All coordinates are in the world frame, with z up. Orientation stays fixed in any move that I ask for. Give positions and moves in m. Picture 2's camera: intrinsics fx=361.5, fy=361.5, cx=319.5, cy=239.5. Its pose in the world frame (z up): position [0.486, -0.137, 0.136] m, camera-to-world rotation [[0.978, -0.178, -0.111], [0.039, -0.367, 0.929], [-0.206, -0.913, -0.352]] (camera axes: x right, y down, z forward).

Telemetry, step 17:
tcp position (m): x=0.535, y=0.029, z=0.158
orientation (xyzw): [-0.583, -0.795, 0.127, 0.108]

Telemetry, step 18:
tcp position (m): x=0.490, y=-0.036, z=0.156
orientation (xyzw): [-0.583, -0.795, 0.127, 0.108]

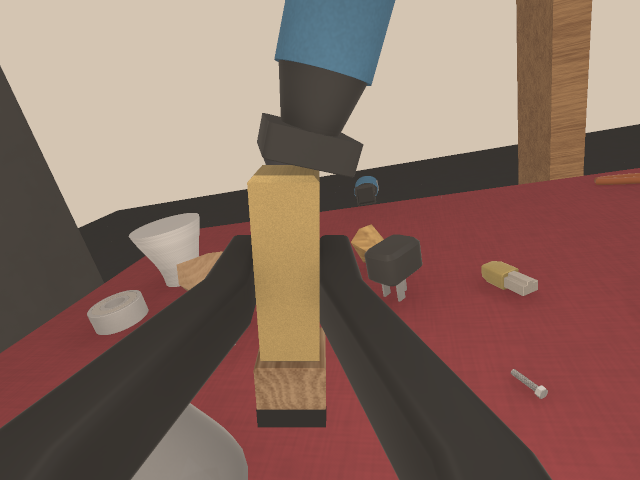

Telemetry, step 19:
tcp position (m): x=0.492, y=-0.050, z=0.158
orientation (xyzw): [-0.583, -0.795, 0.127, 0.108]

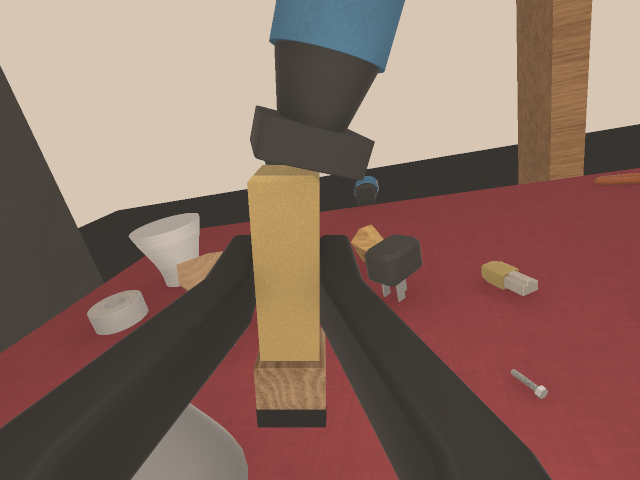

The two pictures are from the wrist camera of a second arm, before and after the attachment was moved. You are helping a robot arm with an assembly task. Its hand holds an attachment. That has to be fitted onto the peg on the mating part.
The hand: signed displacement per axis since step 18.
x=0.002, y=-0.014, z=0.002

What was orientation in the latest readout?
[-0.583, -0.795, 0.127, 0.108]

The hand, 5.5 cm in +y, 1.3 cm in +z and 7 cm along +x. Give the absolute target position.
x=0.562, y=0.005, z=0.171
